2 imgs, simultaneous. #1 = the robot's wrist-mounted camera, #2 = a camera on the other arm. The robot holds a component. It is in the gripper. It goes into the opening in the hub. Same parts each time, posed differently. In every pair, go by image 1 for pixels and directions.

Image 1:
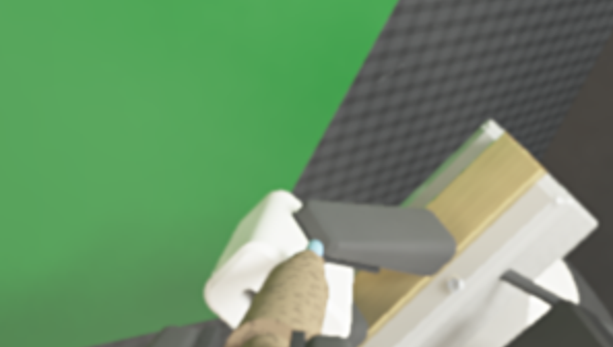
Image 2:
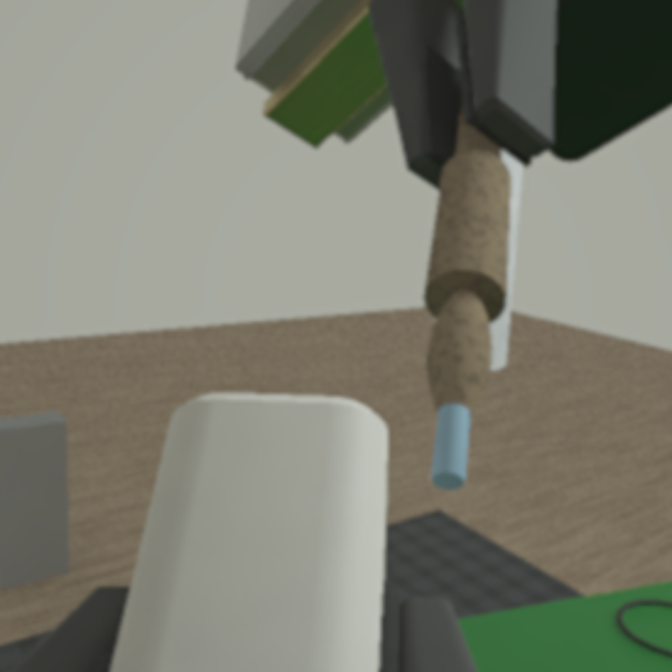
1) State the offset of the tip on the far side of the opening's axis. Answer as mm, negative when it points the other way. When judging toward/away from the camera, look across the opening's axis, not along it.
-14.6

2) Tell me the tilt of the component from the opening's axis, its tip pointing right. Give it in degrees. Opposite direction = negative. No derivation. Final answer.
+3.6

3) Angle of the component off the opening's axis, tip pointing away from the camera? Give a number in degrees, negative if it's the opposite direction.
+8.7

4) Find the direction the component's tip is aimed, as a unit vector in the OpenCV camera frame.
[0.05, -0.01, 1.00]

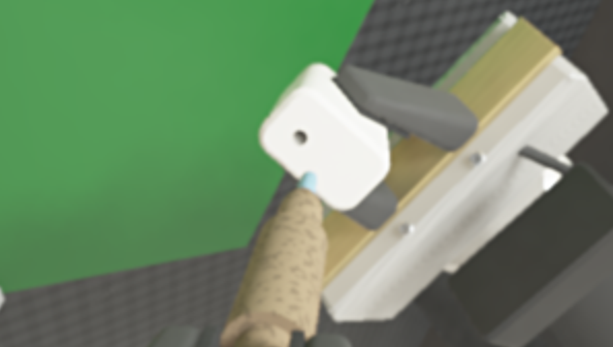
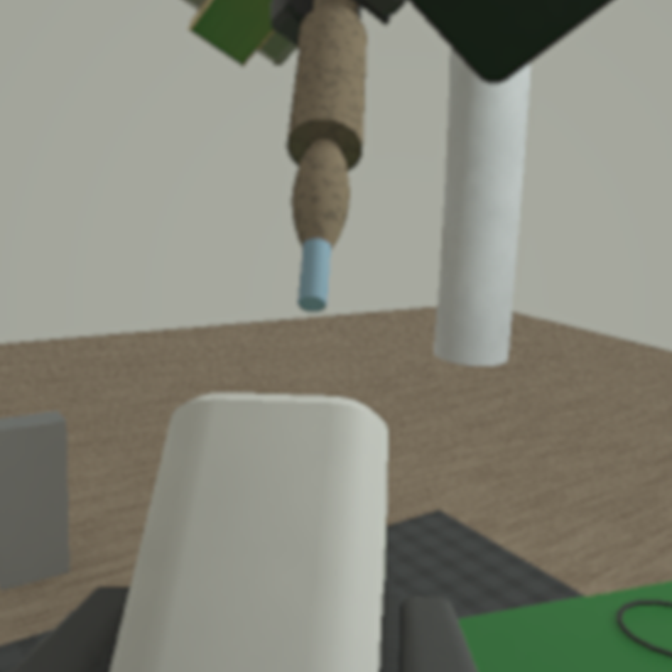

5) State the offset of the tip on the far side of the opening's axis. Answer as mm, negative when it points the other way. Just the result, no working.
+0.9

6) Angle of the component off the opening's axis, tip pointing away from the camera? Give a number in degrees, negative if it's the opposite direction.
-2.1

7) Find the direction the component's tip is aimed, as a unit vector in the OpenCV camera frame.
[0.04, -0.25, 0.97]

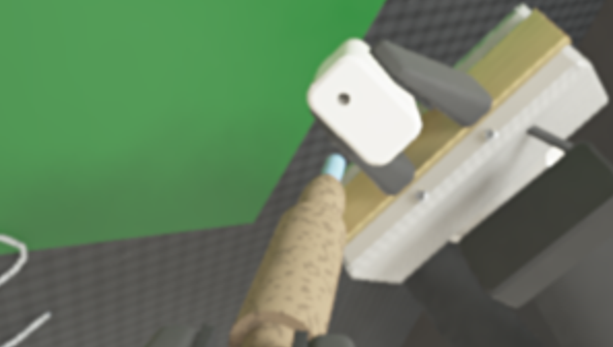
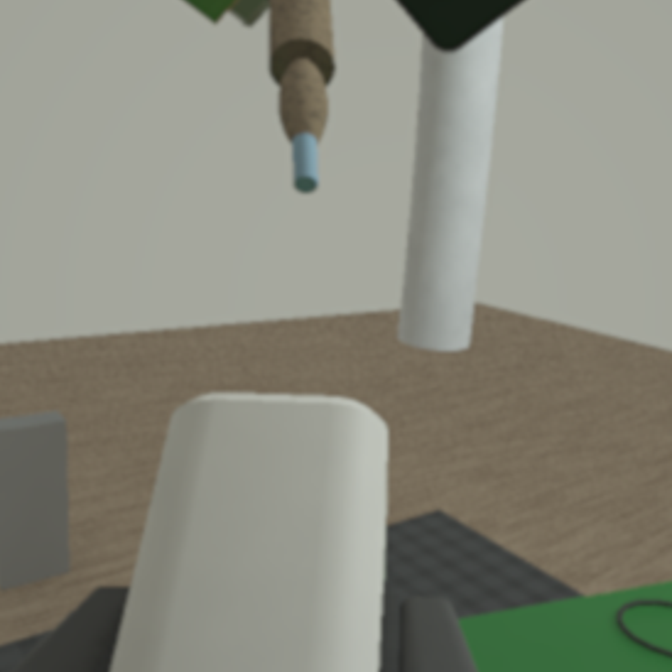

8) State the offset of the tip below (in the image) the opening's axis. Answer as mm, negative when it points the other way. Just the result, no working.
+3.1

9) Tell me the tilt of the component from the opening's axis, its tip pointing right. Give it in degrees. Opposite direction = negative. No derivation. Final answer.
+4.7

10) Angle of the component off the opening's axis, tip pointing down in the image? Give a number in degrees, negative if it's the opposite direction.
-5.3

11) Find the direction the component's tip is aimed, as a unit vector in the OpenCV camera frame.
[0.12, -0.30, 0.95]

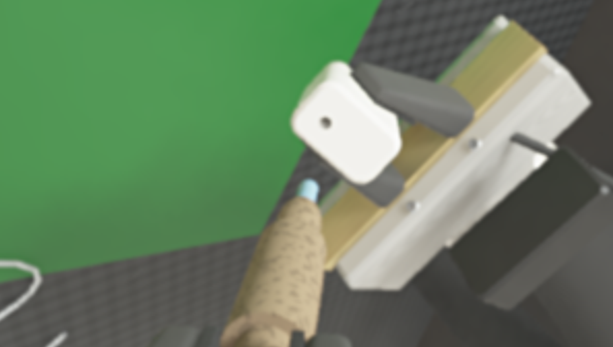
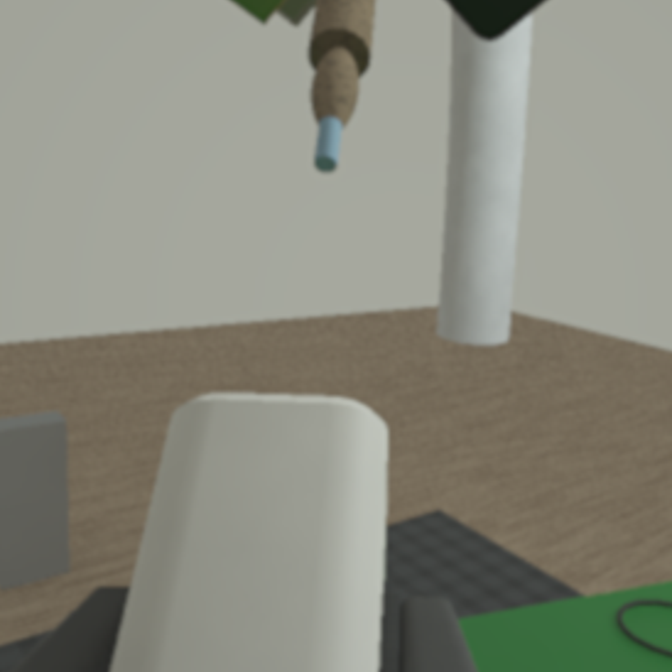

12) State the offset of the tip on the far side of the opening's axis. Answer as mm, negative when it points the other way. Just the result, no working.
+0.1

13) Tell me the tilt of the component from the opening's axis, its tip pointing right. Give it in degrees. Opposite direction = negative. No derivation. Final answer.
0.0

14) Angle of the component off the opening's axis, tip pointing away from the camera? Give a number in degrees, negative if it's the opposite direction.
0.0

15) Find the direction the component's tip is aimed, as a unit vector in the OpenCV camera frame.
[0.03, -0.21, 0.98]
